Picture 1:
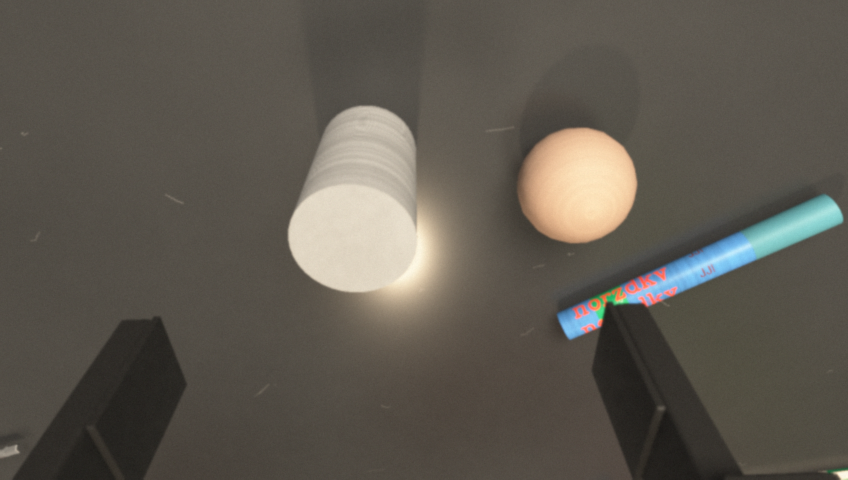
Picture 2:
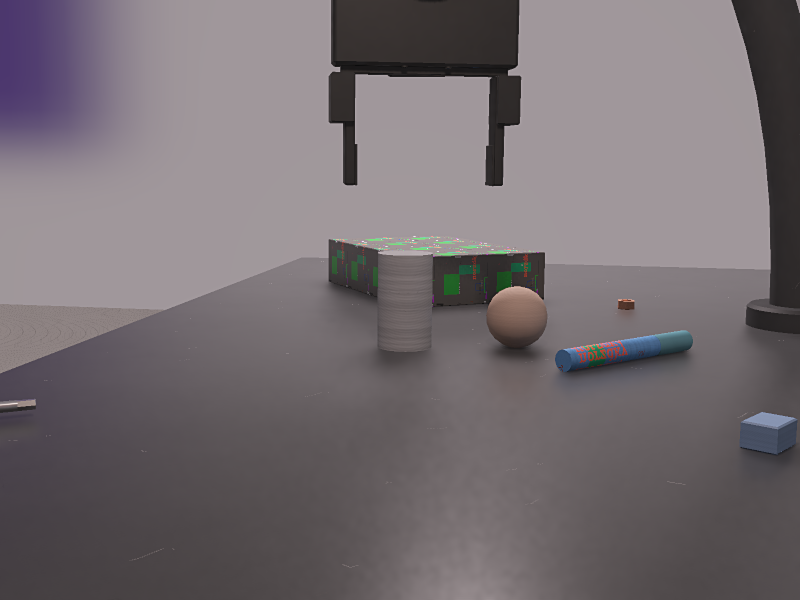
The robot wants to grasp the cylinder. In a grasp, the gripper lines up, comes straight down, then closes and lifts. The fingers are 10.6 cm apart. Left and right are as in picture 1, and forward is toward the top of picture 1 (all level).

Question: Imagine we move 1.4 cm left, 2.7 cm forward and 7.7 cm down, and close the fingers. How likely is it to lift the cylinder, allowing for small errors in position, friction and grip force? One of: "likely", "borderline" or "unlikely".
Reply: unlikely

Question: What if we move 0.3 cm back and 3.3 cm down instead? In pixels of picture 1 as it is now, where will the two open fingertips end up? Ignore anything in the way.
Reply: (219, 280) and (563, 269)

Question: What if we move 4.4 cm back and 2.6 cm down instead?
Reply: (237, 391) and (551, 380)

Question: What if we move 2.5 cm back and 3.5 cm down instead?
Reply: (234, 330) and (552, 319)

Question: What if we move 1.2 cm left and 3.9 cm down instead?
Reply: (184, 261) and (523, 250)

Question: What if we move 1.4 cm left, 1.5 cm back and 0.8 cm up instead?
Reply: (123, 418) and (541, 404)

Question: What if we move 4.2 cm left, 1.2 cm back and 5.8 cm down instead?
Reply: (126, 259) and (424, 249)
